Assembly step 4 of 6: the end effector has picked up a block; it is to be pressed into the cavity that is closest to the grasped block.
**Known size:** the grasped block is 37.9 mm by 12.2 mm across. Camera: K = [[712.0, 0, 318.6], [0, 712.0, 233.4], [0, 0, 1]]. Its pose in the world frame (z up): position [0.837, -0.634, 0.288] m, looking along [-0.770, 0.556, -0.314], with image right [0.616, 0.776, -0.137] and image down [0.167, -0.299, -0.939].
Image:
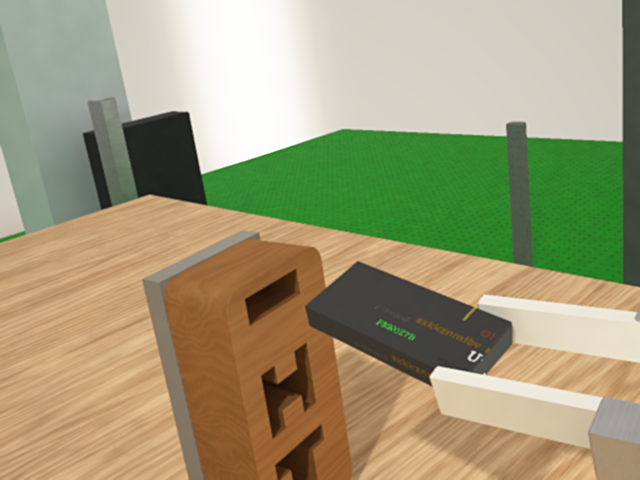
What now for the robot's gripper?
Swing the block's back end 12 deg up in the image, pivoting on its tip. Twist it 14 deg clockwise, as seen from its back end. Shift the block 7.0 mm down in the image and 4.6 mm farther from the camera. Then push it straight in.
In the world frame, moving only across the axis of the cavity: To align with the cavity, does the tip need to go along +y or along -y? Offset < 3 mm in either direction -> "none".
none
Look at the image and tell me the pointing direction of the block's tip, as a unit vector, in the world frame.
[-0.98, -0.14, 0.17]
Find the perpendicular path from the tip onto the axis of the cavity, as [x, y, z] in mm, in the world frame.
[-0.1, 0.5, -8.4]
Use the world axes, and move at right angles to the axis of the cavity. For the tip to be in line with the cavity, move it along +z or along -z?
-z
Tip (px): x=332, y=292
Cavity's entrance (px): x=273, y=296
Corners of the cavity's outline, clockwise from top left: x=244, y=298, x=296, y=268, x=300, y=293, x=249, y=326
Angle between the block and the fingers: 13 deg
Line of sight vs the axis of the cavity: 50 deg
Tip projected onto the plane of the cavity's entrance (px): x=270, y=281
